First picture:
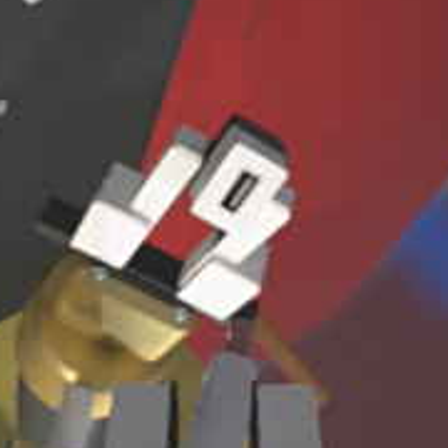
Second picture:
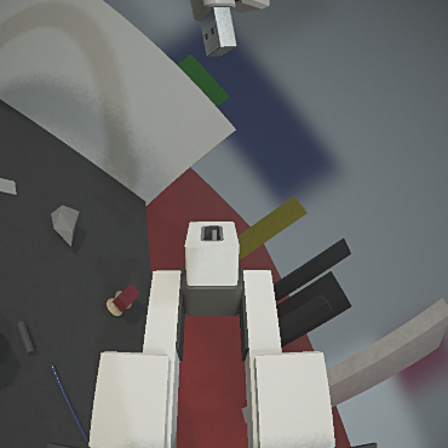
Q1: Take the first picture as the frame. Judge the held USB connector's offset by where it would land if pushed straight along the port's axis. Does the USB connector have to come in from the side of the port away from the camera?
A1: Yes
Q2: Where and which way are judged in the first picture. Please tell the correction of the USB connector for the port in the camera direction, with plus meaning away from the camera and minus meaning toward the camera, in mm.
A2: -7 mm
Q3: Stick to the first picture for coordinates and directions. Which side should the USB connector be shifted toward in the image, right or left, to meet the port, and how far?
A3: Right, 2 mm
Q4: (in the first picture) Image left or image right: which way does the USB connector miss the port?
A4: Image left
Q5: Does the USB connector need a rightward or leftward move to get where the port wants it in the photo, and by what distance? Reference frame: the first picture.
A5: Rightward, 2 mm
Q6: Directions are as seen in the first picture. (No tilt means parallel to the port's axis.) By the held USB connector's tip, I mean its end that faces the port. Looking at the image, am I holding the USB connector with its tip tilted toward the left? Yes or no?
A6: No
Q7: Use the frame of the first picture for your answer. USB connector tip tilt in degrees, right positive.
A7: 9
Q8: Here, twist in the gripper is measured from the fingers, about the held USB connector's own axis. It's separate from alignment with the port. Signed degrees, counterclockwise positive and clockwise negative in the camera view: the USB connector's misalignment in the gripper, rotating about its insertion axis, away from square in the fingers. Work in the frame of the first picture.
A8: -15°
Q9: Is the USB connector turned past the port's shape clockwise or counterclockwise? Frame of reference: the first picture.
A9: counterclockwise
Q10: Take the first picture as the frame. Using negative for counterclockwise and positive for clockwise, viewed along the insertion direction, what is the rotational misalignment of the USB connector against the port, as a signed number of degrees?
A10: -17°
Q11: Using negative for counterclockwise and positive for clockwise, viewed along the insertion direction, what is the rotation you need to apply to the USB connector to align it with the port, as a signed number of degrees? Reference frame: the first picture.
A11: +17°
